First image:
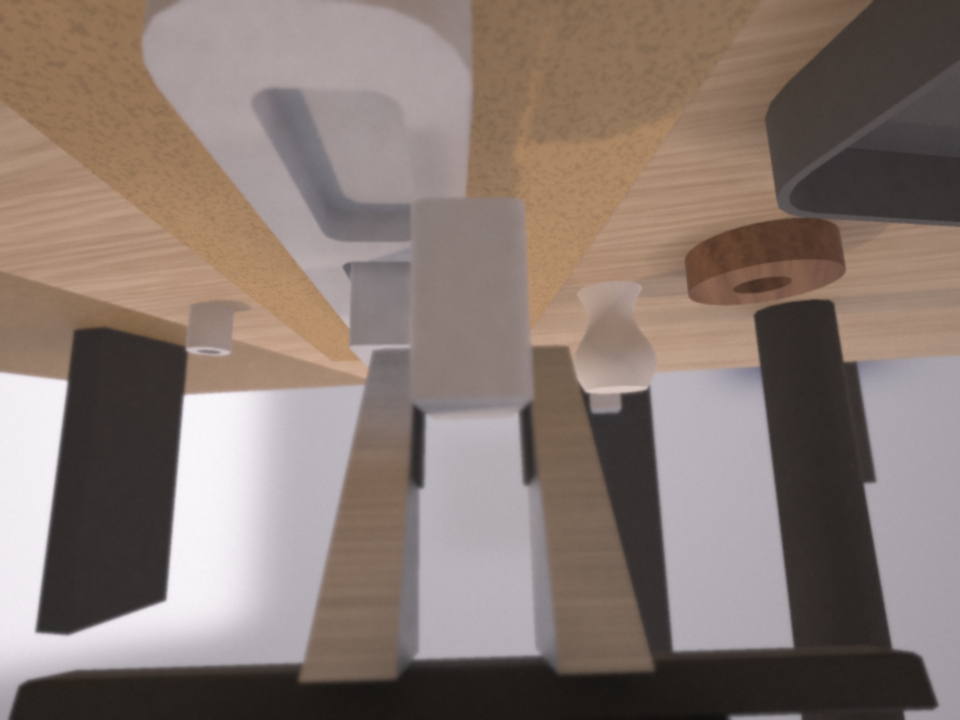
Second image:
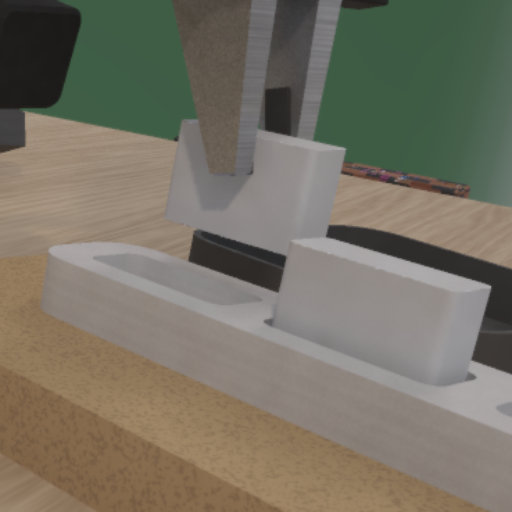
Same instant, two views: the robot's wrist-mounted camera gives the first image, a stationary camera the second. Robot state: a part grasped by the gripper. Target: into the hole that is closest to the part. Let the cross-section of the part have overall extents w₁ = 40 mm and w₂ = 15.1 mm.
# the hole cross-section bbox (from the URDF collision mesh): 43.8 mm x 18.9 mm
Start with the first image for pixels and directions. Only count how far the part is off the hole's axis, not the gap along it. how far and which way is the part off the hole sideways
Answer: 19 mm right
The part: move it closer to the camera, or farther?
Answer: Closer
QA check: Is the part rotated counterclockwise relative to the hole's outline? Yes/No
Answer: Yes
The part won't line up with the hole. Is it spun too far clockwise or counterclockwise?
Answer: It's spun 3° too far counterclockwise.
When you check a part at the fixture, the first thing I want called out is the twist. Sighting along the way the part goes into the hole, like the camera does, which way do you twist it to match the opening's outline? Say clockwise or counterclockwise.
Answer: clockwise
